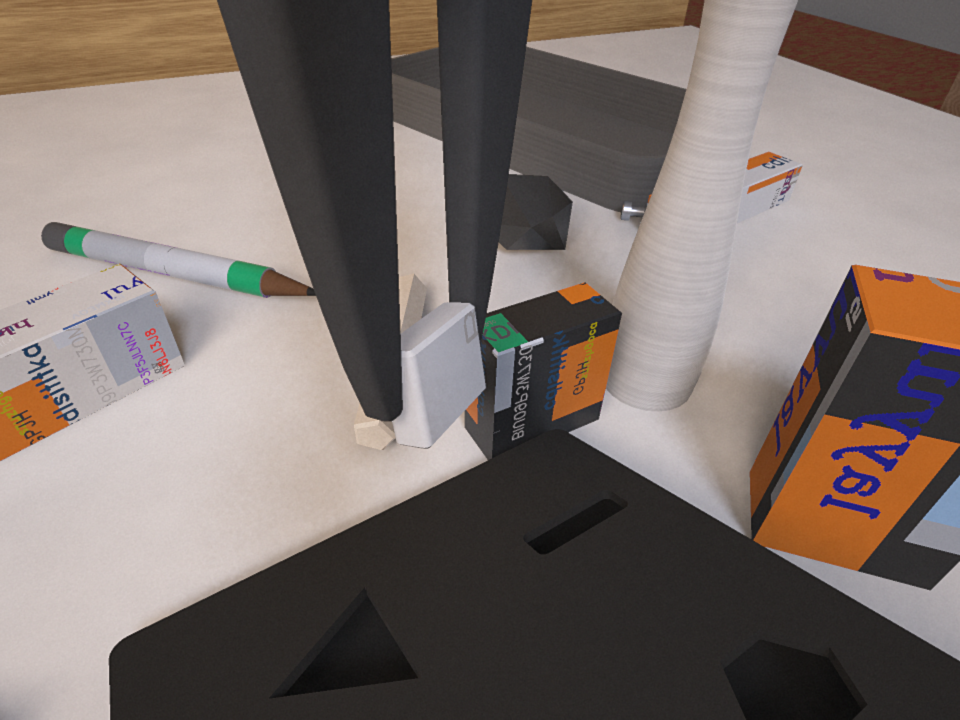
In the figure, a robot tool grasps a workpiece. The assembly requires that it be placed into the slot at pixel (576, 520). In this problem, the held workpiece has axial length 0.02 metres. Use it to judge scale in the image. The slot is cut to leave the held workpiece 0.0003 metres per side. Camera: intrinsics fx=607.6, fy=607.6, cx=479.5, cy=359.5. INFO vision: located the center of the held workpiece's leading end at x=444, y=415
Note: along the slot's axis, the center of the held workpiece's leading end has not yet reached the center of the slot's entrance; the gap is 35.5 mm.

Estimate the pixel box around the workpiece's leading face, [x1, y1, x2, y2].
[400, 387, 483, 449]
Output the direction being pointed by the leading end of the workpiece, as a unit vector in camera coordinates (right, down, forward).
[0.13, 0.90, 0.41]
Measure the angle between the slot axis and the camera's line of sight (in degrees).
50°
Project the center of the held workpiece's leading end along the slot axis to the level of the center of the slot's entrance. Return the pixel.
x=473, y=549
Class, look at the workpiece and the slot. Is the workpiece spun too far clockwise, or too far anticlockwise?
anticlockwise
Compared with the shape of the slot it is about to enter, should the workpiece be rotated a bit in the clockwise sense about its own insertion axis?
Yes
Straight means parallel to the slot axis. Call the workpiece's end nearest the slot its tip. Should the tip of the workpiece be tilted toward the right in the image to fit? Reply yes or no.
yes
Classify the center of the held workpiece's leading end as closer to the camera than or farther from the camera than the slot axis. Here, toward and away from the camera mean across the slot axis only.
closer
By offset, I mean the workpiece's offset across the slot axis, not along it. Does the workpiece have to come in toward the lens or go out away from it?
out
